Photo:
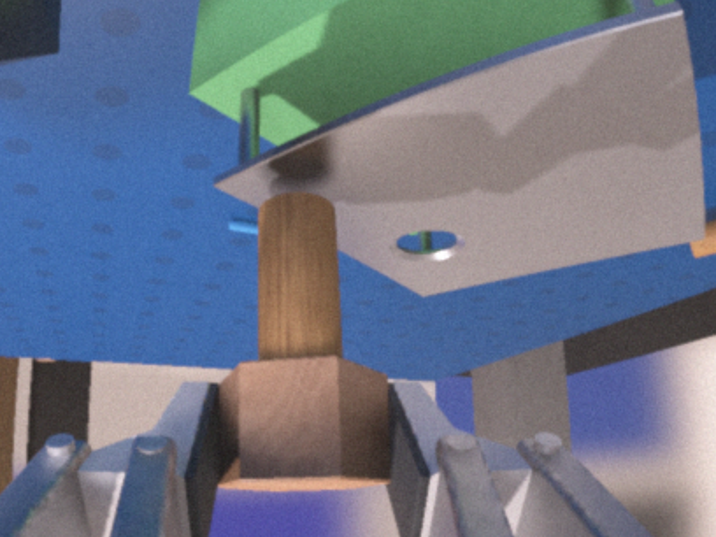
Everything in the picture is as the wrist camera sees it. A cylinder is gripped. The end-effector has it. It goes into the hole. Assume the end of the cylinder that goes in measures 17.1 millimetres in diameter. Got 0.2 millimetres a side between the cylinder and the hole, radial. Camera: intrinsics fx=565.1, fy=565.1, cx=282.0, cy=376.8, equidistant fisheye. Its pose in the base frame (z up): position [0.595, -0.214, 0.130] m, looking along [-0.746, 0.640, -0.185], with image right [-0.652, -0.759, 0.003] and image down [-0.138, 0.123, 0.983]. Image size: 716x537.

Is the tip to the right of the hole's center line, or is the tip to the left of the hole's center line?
Left

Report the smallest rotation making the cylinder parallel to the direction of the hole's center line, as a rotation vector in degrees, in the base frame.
[-3, -3, 0]

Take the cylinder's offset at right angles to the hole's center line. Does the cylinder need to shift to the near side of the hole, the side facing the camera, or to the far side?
far

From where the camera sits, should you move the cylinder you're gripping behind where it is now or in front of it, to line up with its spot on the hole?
Behind

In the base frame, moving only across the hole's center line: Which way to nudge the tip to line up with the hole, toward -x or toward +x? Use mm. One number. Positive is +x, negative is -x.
-46.6

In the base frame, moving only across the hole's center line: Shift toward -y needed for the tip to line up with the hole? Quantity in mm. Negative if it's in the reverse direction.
9.2

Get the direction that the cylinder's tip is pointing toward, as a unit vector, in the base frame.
[-0.05, 0.05, -1.00]

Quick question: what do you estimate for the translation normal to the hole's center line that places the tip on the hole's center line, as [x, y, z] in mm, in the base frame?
[-46.6, -9.2, 0.0]

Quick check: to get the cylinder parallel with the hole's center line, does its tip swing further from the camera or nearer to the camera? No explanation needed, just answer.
Nearer

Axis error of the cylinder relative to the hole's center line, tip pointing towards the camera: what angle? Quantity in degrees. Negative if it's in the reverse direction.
-4

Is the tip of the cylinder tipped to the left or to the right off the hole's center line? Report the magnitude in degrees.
Left, 1°

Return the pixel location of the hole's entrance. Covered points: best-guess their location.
x=427, y=246

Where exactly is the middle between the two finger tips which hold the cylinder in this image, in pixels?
x=301, y=421

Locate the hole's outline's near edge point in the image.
x=429, y=233

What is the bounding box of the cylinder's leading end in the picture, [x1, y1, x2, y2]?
[258, 192, 335, 231]

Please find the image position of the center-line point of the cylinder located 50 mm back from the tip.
x=302, y=438

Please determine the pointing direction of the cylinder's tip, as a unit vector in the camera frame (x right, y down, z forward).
[-0.01, -0.97, 0.25]

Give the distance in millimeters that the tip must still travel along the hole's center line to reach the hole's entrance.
5.5 mm

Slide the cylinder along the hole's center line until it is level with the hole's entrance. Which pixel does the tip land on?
x=296, y=191

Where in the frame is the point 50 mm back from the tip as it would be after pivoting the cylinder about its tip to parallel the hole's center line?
x=299, y=440
